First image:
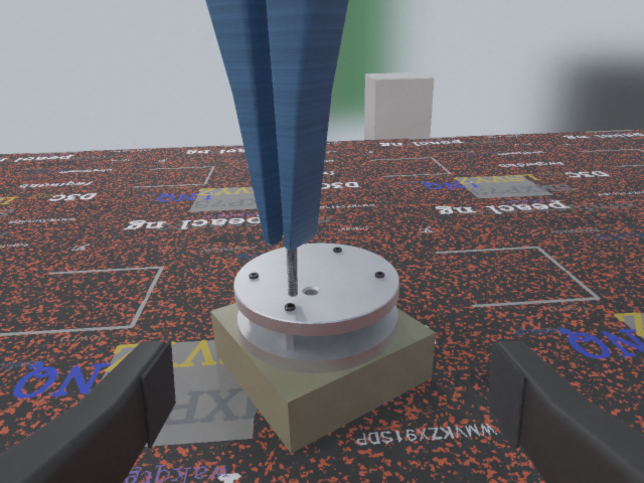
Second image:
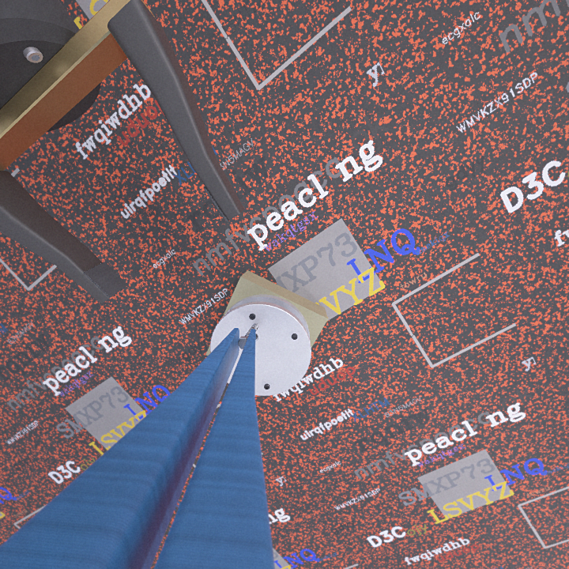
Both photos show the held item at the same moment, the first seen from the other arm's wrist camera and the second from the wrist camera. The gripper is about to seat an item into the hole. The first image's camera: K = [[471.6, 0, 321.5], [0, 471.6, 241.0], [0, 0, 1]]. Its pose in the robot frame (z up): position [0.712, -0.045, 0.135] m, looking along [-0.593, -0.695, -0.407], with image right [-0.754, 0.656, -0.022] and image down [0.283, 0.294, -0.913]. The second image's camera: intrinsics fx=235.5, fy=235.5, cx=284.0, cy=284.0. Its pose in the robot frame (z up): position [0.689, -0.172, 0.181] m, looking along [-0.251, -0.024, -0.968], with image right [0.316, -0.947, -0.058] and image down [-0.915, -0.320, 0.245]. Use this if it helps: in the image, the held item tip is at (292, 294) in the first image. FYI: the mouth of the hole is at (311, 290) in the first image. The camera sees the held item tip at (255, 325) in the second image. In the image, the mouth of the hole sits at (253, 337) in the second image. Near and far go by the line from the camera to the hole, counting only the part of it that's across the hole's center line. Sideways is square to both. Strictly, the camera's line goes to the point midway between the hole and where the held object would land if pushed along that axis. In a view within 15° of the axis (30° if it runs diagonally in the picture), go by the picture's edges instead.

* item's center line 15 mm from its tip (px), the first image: (291, 259)
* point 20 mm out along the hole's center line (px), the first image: (309, 242)
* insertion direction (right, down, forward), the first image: [0.02, 0.91, 0.41]
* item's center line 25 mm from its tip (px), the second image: (243, 343)
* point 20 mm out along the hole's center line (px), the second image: (246, 353)
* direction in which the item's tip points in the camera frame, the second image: [0.13, -0.19, 0.97]
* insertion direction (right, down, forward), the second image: [0.06, -0.24, 0.97]
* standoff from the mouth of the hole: 2.5 mm
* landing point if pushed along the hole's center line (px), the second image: (256, 324)
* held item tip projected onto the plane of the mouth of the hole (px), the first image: (292, 300)
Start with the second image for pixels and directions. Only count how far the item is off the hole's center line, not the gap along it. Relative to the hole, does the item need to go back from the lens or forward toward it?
Back from the lens, 9.2 mm.
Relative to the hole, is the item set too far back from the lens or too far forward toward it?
Too far forward toward the lens, 9.2 mm.
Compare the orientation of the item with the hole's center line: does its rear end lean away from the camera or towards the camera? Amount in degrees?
towards, 1 deg
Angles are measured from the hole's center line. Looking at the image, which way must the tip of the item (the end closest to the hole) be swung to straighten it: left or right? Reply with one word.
left
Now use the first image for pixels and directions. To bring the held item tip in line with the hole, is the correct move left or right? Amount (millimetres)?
right, 7.0 mm
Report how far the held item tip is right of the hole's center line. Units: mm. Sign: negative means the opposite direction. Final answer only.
-7.0
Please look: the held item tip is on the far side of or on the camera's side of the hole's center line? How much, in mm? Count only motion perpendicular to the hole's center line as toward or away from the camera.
camera's side, 6.1 mm
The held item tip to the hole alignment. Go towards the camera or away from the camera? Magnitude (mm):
away, 6.1 mm
